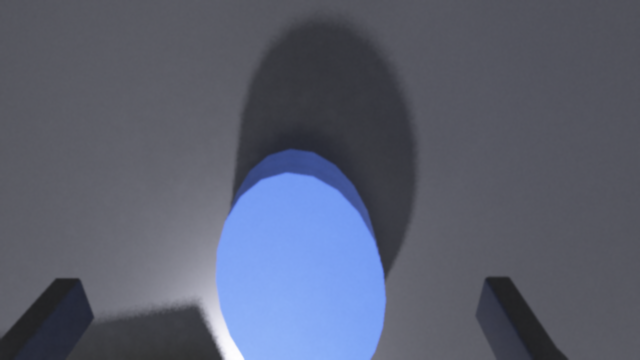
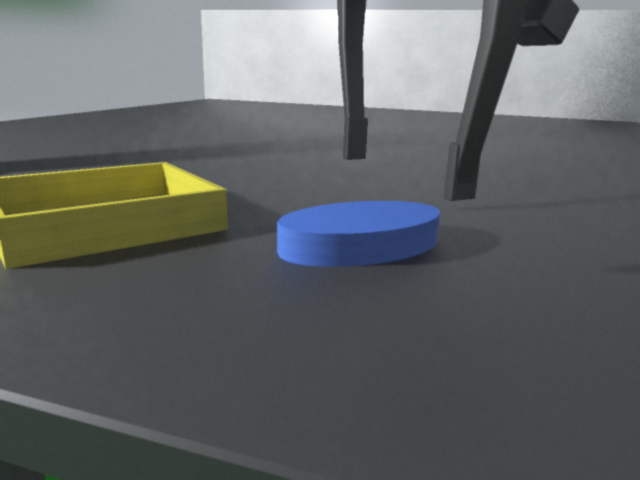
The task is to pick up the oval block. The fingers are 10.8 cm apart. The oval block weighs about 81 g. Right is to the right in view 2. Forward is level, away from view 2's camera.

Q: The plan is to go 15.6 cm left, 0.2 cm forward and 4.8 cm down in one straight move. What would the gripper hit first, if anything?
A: The oval block
